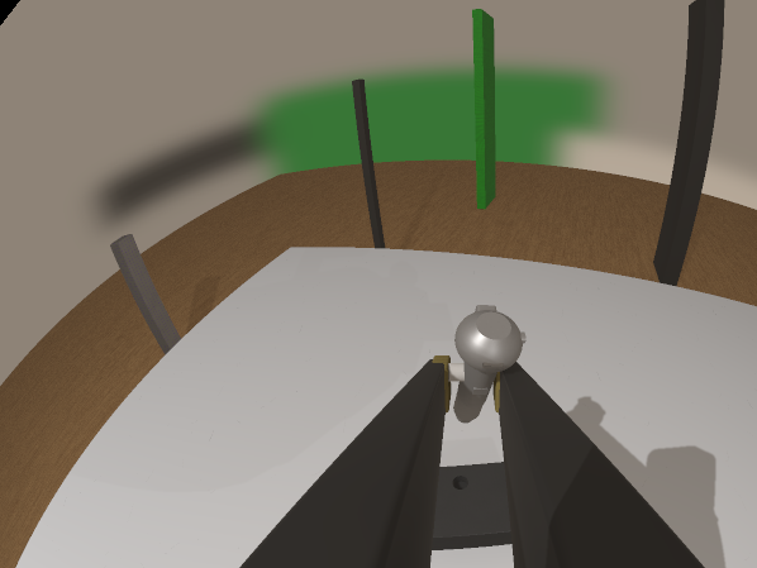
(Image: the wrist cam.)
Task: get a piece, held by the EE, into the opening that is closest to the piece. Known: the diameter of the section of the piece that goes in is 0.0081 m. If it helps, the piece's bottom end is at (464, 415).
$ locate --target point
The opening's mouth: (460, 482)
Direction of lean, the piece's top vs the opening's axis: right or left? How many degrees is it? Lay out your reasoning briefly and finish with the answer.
Tip at (464, 415)
50 mm back along its center line: (485, 350)
If it were straight, that would be at (459, 324)
The difference has a component of 23.1 px right
At about 2.93 px/mm, that's 23.1 / 2.93 = 7.9 mm
Its top leans asin(7.9 / 50) = 9° that way, so its tip points left
So: right, 9°
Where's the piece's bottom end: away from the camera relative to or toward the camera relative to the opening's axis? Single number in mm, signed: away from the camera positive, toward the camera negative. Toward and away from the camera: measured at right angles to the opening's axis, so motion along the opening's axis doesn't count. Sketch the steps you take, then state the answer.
Tip at (464, 415), opening at (460, 482)
Gap along the axis ≈ 62.3 mm
Pushed straight in, it lands at (469, 483)
Its miss has a component of 1.2 px toward the camera
Scale that way ≈ 1.48 px/mm
Offset = 1.2 / 1.48 = 0.8 mm
So: -0.8
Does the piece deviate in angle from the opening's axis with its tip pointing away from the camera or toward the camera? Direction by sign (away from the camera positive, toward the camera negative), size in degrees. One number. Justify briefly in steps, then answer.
Tip at (464, 415)
50 mm back along its center line: (485, 350)
If it were straight, that would be at (459, 324)
The difference has a component of 23.0 px toward the camera
At about 1.8 px/mm, that's 23.0 / 1.8 = 12.8 mm
Its top leans asin(12.8 / 50) = 15° that way, so its tip points away from the camera
So: 15
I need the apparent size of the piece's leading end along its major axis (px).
17 px
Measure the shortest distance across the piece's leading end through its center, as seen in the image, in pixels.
15 px
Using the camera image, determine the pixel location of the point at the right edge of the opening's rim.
(468, 482)
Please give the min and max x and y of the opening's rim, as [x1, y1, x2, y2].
[452, 475, 468, 489]
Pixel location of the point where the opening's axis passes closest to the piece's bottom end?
(453, 414)
